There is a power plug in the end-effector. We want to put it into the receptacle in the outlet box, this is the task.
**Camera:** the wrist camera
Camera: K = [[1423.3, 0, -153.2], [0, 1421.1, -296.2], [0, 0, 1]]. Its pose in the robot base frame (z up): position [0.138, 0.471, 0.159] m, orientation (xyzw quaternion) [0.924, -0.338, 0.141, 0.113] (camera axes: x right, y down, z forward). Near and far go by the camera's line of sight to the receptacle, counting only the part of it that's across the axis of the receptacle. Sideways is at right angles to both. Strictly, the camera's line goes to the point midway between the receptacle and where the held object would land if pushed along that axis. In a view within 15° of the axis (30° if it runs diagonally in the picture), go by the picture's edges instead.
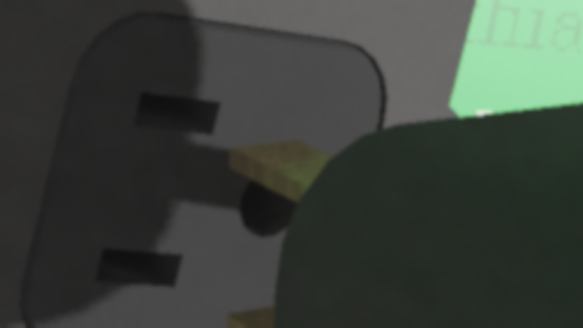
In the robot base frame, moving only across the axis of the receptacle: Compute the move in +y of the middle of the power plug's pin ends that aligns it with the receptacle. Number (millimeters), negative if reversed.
4.7

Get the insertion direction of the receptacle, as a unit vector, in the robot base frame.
[0.00, 0.00, -1.00]

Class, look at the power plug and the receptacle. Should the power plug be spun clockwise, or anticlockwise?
clockwise

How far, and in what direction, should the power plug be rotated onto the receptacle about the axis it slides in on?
10.8 degrees clockwise

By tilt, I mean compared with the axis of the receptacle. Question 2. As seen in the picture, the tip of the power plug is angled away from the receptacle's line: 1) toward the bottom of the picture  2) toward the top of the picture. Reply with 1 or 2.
1

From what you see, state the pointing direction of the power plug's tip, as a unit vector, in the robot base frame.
[-0.09, -0.05, -0.99]

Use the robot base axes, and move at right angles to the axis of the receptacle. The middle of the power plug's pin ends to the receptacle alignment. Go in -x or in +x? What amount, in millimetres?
-x, 3.9 mm

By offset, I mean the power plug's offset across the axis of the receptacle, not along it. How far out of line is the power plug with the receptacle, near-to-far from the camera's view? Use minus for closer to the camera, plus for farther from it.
+5.4 mm

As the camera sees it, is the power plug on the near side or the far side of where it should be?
the far side
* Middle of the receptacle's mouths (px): [211, 196]
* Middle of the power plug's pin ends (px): [313, 225]
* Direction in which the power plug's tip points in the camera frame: [-0.37, -0.02, 0.93]
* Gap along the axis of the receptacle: 5.0 mm
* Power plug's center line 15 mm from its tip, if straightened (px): [453, 325]
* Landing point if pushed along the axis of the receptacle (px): [273, 198]
